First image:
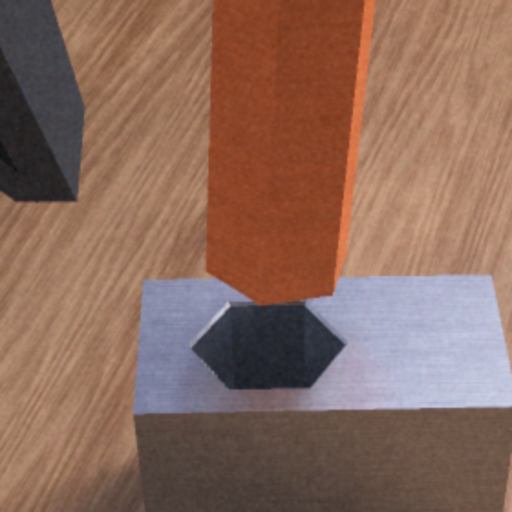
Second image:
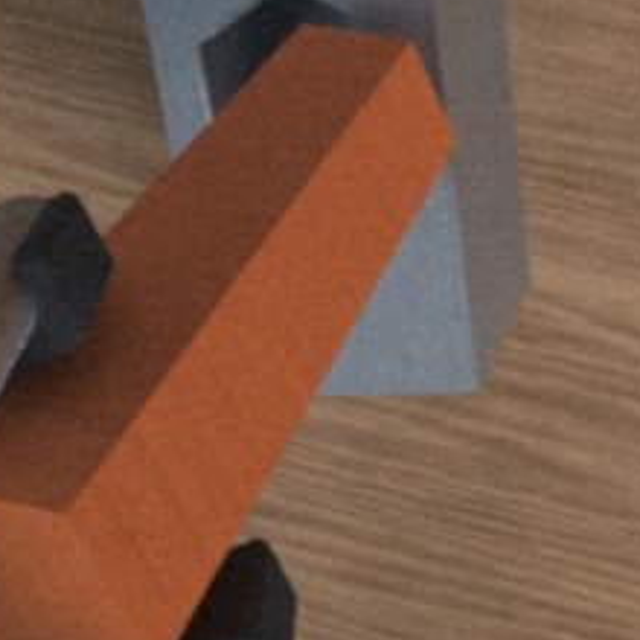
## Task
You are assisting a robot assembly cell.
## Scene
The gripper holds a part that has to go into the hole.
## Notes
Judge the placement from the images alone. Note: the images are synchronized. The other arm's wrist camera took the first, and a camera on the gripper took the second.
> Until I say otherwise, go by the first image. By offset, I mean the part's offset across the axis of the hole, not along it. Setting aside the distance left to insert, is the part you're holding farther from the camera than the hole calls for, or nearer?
Farther
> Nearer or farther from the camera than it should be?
farther
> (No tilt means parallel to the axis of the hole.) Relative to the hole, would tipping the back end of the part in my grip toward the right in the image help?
No
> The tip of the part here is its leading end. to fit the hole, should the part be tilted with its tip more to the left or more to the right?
right
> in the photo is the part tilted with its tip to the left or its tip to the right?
left
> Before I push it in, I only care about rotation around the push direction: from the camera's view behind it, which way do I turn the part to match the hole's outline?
Clockwise
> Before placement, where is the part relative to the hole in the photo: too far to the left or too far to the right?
It's too far to the right.
